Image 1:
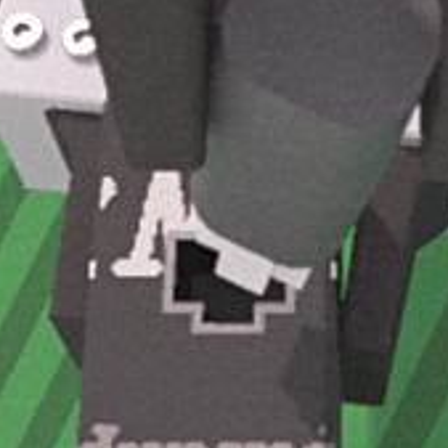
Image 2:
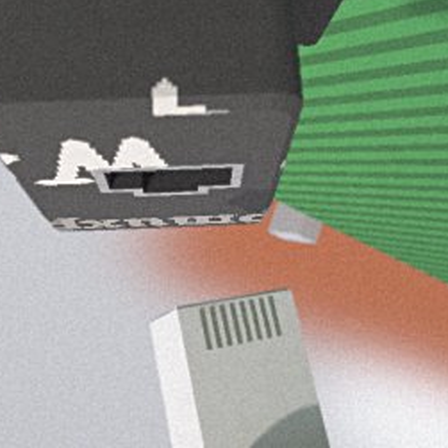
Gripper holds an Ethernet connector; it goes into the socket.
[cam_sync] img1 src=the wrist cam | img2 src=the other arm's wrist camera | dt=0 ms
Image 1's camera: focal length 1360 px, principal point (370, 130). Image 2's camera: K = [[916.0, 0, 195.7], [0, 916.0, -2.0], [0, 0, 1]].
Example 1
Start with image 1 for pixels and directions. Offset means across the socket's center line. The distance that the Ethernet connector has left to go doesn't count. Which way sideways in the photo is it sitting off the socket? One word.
right
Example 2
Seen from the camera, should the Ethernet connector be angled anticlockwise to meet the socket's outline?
Yes
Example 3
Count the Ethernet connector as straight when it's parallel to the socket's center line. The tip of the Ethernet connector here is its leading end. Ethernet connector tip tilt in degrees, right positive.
-9
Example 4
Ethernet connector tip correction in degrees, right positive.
9
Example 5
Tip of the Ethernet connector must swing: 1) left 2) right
2
